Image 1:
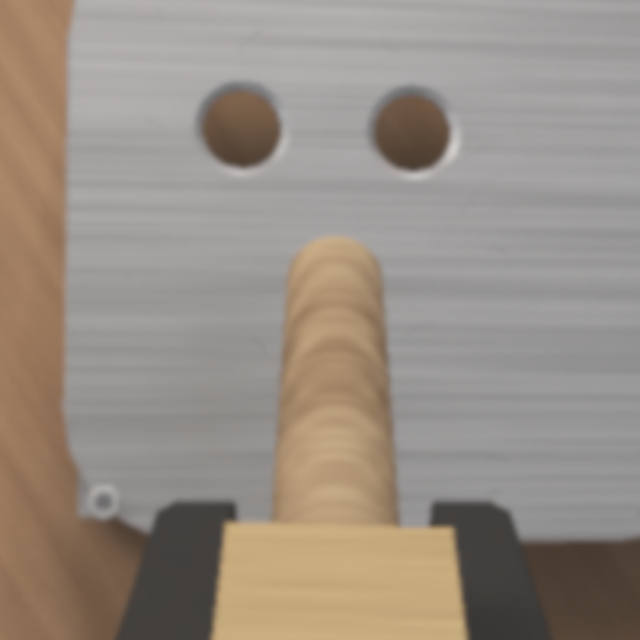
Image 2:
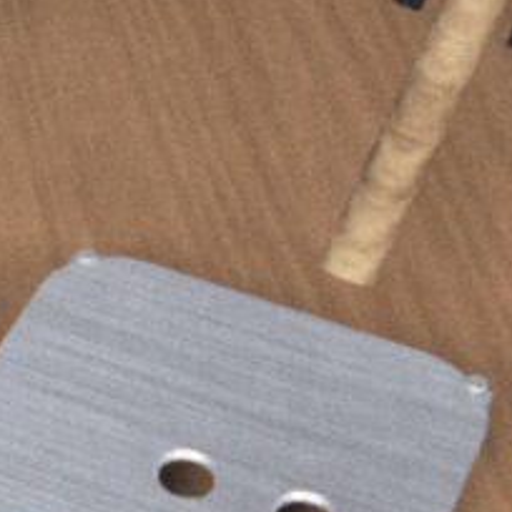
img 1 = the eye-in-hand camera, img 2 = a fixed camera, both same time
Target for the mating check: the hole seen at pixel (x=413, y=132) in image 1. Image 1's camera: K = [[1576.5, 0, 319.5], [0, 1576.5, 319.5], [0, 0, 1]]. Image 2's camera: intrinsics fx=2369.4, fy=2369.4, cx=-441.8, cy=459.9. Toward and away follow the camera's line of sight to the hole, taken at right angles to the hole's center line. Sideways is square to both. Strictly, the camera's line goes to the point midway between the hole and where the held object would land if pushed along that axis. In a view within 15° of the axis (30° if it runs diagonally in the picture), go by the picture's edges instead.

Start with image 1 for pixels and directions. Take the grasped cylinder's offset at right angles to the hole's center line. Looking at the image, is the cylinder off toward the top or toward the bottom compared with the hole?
It's off toward the bottom of the image.
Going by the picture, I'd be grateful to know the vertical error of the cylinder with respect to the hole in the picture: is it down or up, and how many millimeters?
Down, 24.2 mm
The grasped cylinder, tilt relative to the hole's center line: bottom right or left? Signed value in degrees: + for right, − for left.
+6
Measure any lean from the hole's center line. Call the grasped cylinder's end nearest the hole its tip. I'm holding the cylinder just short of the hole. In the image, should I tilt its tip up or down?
Down
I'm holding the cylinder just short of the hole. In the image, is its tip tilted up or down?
Up
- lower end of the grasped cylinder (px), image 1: x=334, y=280
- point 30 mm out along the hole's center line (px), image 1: x=456, y=84
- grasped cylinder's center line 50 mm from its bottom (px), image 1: x=335, y=530
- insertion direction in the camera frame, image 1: [-0.11, 0.07, 0.99]
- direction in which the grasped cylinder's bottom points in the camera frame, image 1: [0.01, -0.43, 0.90]
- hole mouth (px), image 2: x=186, y=474
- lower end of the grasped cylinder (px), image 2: x=345, y=273
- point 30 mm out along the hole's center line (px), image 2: x=211, y=361
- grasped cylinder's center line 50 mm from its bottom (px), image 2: x=466, y=18
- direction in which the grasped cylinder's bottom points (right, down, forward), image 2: [-0.30, 0.88, 0.37]
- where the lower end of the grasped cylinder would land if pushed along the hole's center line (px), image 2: x=305, y=423
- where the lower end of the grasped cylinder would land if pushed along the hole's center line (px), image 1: x=300, y=307
